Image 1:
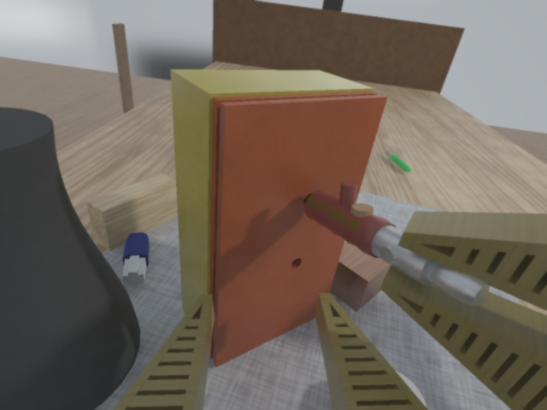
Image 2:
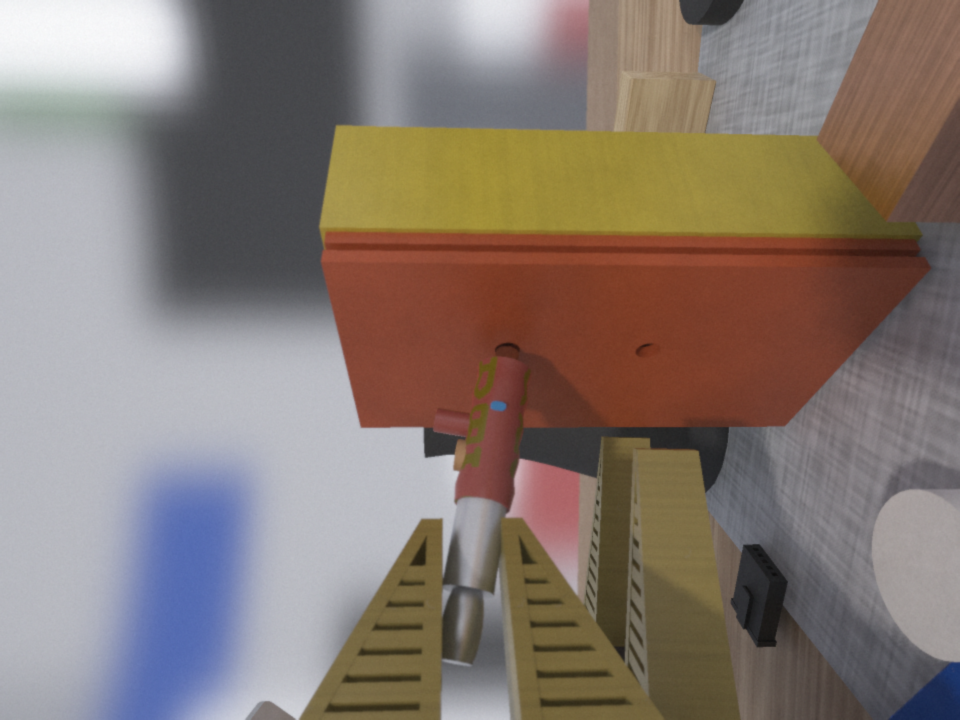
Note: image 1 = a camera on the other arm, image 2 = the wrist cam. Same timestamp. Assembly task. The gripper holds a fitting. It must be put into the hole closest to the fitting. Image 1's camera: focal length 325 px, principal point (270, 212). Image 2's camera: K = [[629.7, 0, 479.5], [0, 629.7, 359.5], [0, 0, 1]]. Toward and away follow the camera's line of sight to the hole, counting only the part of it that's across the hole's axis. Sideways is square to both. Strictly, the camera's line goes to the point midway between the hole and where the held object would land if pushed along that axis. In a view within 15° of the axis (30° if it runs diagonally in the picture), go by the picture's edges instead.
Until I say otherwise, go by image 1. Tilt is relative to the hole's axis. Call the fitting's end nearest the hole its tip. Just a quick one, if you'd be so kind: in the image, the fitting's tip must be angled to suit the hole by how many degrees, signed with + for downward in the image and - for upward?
-6°
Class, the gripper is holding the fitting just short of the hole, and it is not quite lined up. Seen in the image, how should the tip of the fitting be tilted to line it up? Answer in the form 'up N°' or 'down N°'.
up 6°
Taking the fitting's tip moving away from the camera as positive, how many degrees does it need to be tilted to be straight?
-10°
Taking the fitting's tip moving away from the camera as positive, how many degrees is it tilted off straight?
10°
